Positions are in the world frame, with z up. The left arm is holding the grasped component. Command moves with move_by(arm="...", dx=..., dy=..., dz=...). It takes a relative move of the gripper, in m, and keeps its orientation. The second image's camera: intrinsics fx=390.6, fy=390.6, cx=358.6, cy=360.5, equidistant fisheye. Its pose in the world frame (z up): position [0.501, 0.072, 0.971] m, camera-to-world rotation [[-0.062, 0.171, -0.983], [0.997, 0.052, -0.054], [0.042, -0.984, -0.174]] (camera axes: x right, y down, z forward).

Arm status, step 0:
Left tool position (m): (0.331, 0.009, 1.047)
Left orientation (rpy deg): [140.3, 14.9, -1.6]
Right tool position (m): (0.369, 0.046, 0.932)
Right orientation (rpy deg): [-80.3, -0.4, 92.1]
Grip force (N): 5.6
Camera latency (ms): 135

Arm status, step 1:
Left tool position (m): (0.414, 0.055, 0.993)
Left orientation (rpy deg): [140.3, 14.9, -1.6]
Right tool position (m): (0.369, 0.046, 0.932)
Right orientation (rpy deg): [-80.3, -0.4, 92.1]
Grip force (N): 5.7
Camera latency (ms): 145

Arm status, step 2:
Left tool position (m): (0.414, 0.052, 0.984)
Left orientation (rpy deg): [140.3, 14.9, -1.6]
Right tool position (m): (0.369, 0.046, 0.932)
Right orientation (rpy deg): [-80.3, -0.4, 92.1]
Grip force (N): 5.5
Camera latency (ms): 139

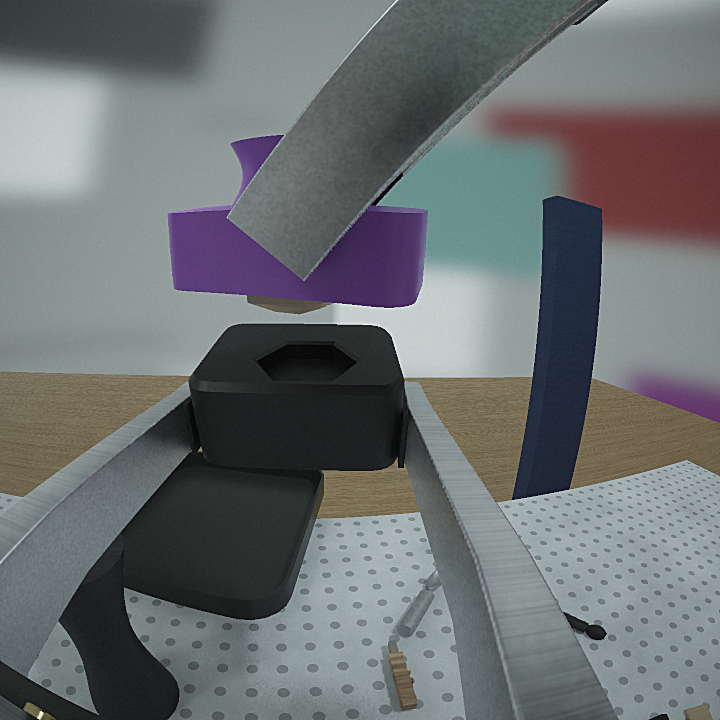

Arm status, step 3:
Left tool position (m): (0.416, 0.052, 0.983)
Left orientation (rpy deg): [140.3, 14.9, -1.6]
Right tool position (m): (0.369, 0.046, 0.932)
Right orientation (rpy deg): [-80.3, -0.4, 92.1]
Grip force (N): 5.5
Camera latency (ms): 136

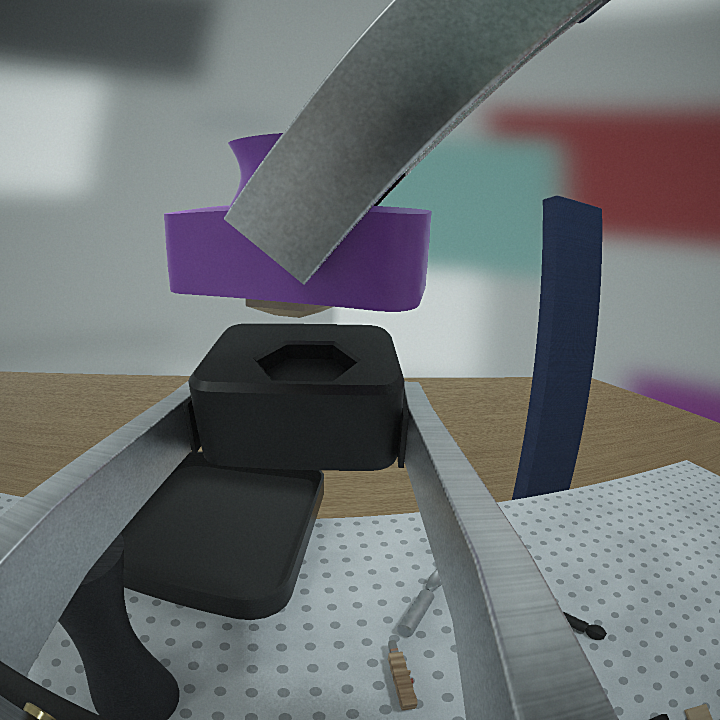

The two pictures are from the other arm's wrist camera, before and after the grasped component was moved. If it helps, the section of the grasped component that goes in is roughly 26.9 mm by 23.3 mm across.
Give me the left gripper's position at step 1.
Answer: (0.414, 0.055, 0.993)
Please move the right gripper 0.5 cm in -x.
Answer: move_by(arm="right", dx=-0.005, dy=0.000, dz=0.000)
